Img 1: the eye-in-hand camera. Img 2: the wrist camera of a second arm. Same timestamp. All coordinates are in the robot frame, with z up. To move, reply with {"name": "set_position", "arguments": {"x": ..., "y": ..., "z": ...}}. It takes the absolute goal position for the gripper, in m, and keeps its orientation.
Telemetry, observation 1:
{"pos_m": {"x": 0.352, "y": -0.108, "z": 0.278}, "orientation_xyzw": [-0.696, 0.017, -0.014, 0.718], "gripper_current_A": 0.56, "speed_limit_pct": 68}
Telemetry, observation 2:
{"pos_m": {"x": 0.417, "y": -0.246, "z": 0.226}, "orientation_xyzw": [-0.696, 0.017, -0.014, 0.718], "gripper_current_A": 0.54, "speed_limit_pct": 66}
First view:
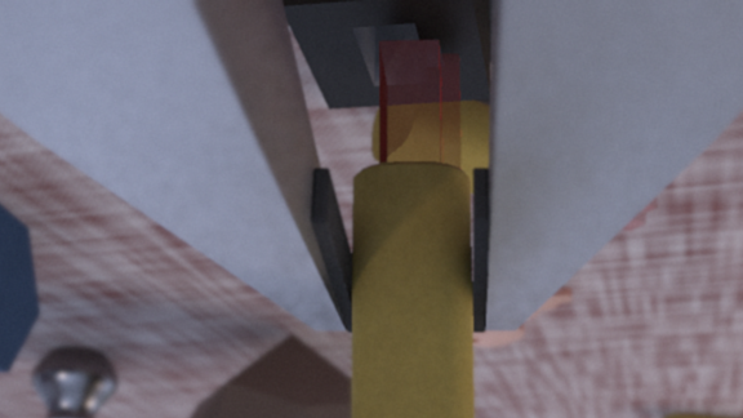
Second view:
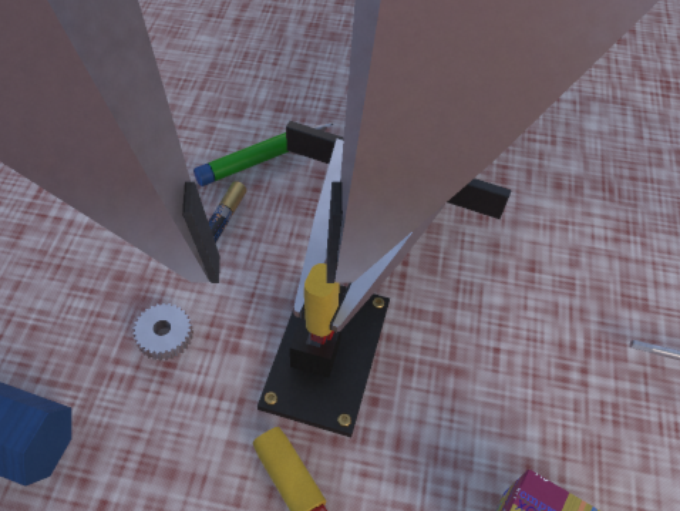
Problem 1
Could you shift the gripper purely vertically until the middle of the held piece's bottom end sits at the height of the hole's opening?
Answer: {"name": "set_position", "arguments": {"x": 0.417, "y": -0.246, "z": 0.224}}

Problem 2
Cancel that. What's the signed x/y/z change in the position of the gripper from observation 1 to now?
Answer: {"x": 0.065, "y": -0.138, "z": -0.052}
